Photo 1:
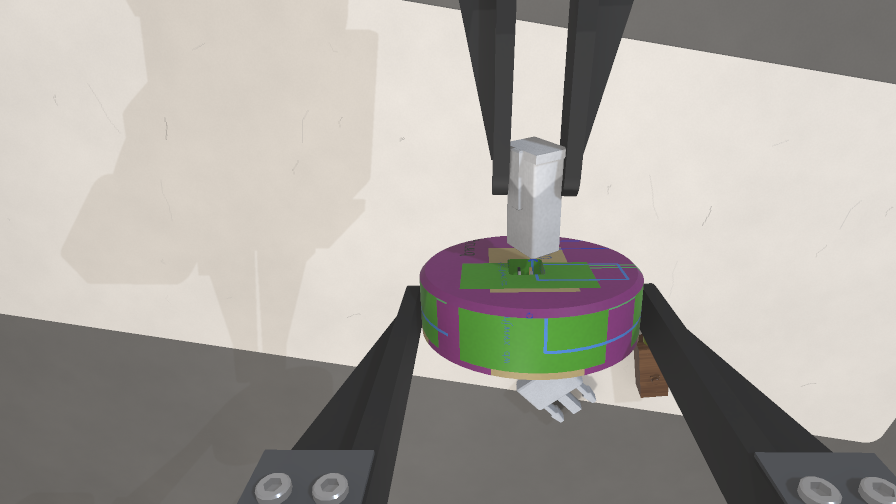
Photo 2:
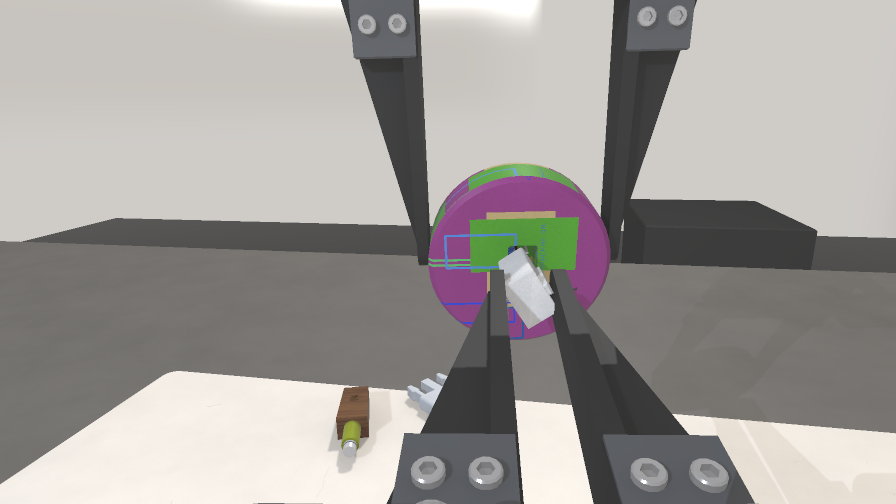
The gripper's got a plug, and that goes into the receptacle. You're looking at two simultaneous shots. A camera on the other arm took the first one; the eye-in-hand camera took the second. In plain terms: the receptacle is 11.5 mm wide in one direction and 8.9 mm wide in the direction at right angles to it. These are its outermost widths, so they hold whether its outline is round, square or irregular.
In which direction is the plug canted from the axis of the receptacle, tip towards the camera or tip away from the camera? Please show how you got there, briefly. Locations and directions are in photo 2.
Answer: Tip at (519, 269)
20 mm back along its center line: (527, 292)
If it were straight, that would be at (527, 303)
The difference has a component of 10.0 px towards the camera
At about 3.36 px/mm, that's 10.0 / 3.36 = 3.0 mm
Its back end leans asin(3.0 / 20) = 9° that way, so its tip points away from the camera
Answer: Away
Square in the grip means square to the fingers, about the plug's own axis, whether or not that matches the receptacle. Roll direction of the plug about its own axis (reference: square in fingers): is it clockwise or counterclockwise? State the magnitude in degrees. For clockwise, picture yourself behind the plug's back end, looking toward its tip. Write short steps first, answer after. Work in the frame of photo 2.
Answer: Across its tip, its midline runs from (507, 276) to (531, 261)
Square in the fingers, that would run from (504, 269) to (533, 268)
So it's rolled about 32° counterclockwise
Answer: Counterclockwise, 32°
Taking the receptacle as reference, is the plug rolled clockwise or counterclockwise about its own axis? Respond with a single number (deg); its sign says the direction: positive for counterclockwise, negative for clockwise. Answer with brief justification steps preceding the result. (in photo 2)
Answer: Across its tip, its midline runs from (507, 276) to (531, 261)
Matched to the receptacle, that would run from (504, 269) to (533, 268)
So it's rolled about 32° counterclockwise
Answer: 32
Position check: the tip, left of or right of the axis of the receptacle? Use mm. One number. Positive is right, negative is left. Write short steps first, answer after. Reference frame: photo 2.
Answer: Tip at (519, 269), receptacle at (522, 262)
Gap along the axis ≈ 5.4 mm
Pushed straight in, it lands at (517, 261)
Its miss has a component of 4.6 px left
Scale that way ≈ 3.31 px/mm
Offset = 4.6 / 3.31 = 1.4 mm
Answer: -1.4
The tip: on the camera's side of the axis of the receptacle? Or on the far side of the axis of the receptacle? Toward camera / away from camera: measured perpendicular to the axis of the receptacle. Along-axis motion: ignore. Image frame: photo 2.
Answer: Camera's side
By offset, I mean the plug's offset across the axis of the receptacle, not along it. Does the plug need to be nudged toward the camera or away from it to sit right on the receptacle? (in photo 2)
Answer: Away from it
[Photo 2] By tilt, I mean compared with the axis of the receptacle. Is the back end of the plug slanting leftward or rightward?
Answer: It slants rightward.
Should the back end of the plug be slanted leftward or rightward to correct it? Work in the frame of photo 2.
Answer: It should be slanted leftward.
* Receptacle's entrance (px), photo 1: (525, 266)
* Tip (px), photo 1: (532, 247)
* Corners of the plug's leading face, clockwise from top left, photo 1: (505, 243), (532, 234), (560, 251), (532, 260)
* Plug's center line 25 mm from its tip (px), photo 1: (535, 148)
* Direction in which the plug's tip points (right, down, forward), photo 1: [0.04, 0.89, 0.46]
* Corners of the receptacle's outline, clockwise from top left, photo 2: (508, 245), (537, 245), (536, 279), (507, 280)
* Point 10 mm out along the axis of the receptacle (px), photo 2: (526, 277)
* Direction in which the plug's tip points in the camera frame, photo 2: [0.00, -0.27, 0.96]
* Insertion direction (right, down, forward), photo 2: [0.00, -0.42, 0.91]
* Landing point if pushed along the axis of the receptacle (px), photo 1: (532, 267)
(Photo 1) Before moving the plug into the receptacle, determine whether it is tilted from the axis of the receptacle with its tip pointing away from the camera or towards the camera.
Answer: Away
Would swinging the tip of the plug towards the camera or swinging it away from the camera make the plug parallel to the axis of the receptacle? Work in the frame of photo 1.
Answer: Towards
